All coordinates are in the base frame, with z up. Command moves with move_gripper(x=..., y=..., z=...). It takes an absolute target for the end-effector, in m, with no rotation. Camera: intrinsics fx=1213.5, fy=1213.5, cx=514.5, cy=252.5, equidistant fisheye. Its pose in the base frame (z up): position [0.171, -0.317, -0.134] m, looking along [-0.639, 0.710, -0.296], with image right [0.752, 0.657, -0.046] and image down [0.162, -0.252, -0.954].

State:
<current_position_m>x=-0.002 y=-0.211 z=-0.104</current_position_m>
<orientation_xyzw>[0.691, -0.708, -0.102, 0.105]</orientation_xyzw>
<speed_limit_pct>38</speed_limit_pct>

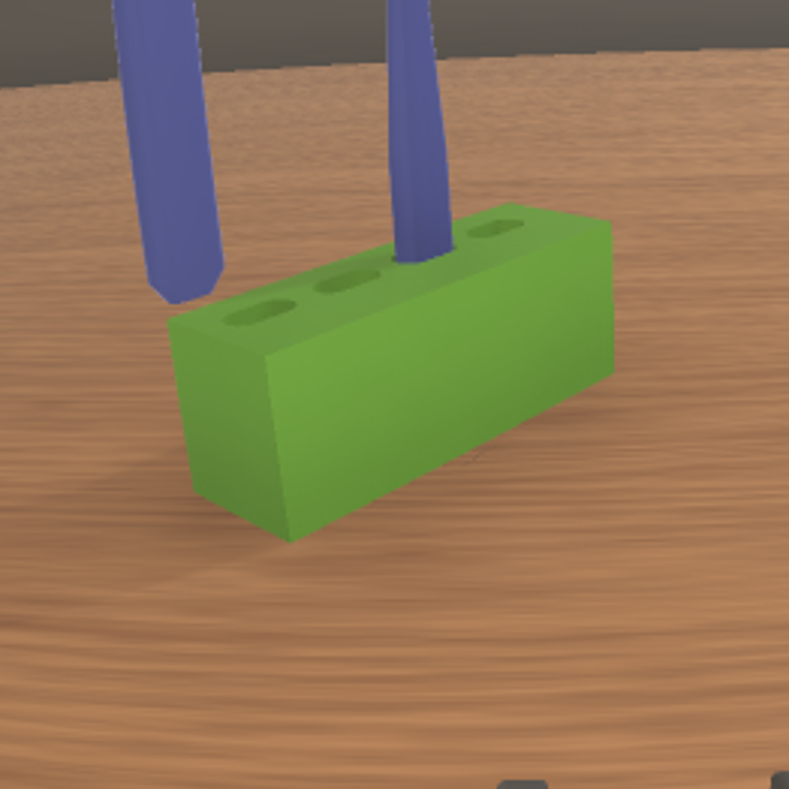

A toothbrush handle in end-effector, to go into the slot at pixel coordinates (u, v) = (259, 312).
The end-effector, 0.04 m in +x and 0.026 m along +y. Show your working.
Now at x=-0.002 y=-0.211 z=-0.104
Move by x=0.040 y=0.026 z=0.000
x: -0.002 + 0.040 = 0.038
y: -0.211 + 0.026 = -0.185
z: -0.104 + 0.000 = -0.104
So: move_gripper(x=0.038, y=-0.185, z=-0.104)
